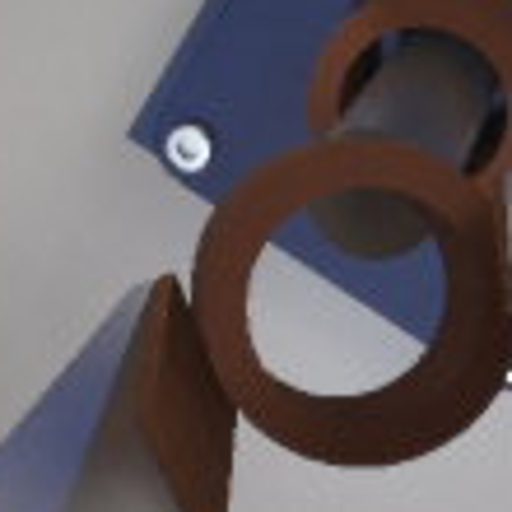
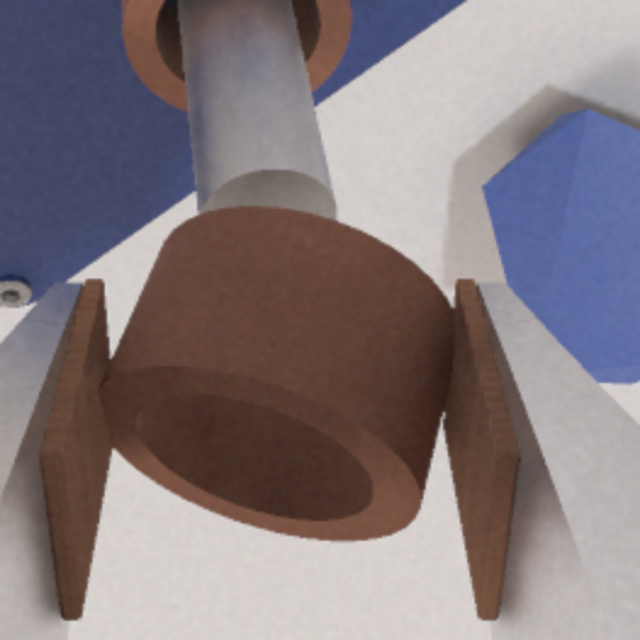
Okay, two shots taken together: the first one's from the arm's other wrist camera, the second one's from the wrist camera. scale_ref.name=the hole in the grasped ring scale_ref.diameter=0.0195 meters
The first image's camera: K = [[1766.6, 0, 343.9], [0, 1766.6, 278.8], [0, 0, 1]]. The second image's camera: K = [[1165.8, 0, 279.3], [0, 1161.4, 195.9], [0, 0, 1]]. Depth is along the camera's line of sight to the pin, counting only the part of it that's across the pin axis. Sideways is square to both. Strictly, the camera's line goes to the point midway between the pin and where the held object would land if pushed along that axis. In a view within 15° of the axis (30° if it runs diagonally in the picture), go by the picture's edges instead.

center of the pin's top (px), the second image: (268,220)
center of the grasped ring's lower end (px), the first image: (339,289)
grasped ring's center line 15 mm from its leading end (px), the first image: (365,305)

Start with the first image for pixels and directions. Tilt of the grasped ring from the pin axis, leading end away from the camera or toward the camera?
away

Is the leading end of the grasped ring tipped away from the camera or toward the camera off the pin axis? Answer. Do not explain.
away

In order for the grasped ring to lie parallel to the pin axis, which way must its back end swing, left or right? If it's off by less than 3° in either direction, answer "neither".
left

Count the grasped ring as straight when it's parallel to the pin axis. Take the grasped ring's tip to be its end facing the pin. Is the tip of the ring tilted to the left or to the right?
The tip is tilted to the left.
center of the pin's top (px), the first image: (371,194)
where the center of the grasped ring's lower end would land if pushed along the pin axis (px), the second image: (285,188)
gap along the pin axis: 15 mm
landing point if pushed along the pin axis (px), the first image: (368,237)
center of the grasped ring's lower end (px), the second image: (306,304)
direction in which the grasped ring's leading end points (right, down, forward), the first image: [-0.15, -0.08, 0.99]

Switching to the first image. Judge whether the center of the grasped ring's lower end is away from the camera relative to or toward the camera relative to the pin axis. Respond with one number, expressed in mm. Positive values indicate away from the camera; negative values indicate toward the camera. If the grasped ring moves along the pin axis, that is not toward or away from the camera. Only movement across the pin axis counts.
4
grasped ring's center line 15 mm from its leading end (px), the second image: (254,458)
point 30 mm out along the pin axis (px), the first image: (305,304)

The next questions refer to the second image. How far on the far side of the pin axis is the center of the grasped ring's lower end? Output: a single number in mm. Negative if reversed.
-4

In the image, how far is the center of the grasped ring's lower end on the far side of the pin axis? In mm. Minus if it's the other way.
-4
